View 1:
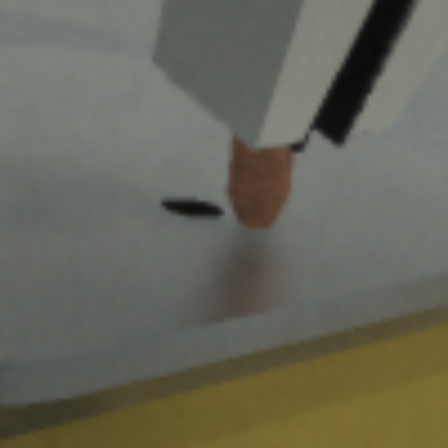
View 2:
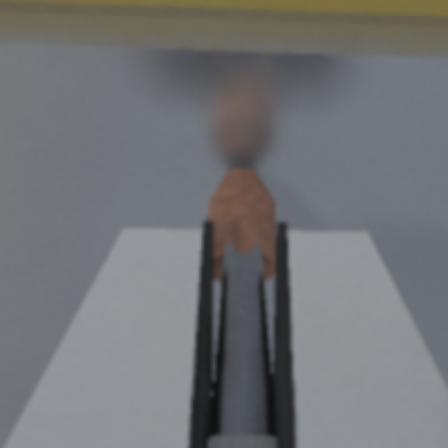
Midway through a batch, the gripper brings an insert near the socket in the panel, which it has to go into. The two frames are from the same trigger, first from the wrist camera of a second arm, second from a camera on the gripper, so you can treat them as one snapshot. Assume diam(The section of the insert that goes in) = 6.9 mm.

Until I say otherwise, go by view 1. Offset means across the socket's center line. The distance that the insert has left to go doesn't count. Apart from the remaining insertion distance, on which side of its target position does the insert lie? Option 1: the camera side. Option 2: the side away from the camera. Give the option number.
1
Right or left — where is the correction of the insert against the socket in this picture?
Left
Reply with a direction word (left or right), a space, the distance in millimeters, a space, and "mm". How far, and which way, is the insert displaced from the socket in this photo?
right 7.2 mm
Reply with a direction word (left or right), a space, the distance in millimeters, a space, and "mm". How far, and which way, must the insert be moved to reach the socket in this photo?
left 7.2 mm
